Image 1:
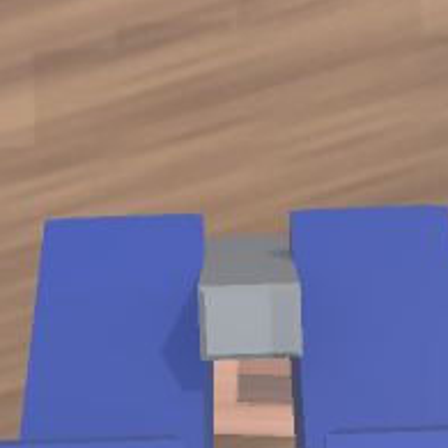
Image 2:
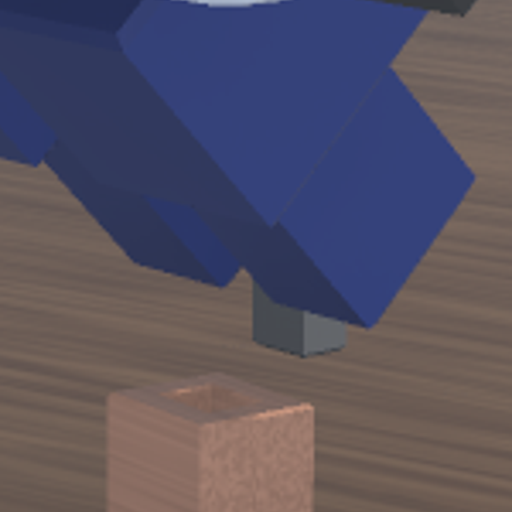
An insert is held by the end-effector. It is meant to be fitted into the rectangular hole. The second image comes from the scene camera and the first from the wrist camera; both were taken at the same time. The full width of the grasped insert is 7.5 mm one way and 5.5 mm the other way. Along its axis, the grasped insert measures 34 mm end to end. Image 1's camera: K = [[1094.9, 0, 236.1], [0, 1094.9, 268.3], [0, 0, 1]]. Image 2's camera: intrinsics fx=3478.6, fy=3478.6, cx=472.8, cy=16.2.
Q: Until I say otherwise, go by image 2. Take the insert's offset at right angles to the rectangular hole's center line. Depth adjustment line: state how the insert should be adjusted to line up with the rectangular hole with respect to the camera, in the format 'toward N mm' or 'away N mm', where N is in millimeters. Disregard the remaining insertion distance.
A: toward 10.2 mm

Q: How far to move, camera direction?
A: 10.2 mm toward the camera.

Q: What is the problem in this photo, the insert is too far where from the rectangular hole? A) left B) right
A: B

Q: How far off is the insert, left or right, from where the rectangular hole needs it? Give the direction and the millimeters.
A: 8.5 mm right
